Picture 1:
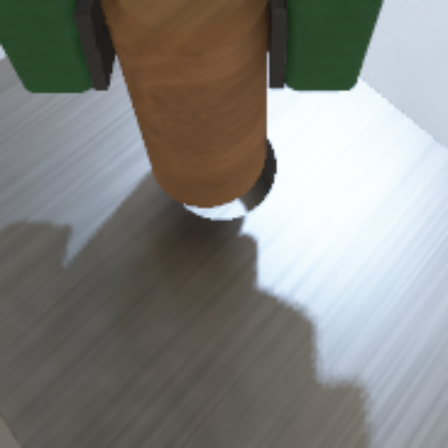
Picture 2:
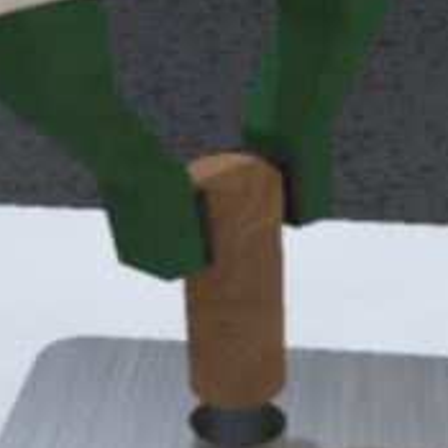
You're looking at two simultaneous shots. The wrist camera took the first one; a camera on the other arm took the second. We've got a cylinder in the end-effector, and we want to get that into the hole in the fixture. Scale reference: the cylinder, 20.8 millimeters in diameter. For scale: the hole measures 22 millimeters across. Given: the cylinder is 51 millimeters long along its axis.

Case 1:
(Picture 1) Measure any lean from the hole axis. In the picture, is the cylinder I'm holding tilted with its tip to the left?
No
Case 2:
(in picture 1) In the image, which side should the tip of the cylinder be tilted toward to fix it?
Left
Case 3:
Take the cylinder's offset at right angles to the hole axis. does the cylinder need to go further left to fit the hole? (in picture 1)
no
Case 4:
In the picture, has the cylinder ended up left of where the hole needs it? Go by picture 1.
Yes
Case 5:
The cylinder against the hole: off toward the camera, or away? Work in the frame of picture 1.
toward the camera
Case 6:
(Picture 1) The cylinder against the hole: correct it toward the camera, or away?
away
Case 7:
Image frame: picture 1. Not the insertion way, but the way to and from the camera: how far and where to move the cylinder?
3 mm farther from the camera
